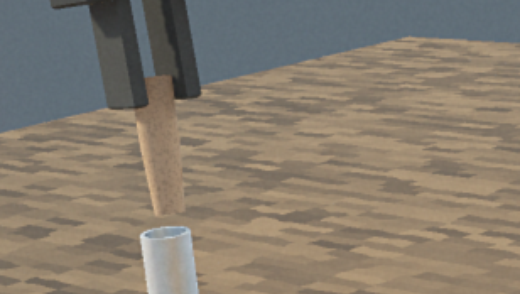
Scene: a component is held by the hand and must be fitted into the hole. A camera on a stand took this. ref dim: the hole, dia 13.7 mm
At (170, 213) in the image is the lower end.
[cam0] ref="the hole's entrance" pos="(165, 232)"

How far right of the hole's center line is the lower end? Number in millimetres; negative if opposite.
2.4
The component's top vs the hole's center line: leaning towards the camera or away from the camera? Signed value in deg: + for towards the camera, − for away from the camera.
-12
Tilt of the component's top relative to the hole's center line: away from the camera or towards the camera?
Away
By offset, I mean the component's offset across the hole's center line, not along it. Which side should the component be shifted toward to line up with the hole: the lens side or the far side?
the lens side
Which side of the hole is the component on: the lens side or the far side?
the far side
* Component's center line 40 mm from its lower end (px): (152, 92)
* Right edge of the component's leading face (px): (185, 211)
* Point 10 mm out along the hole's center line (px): (161, 202)
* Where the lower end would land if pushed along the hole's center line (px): (171, 226)
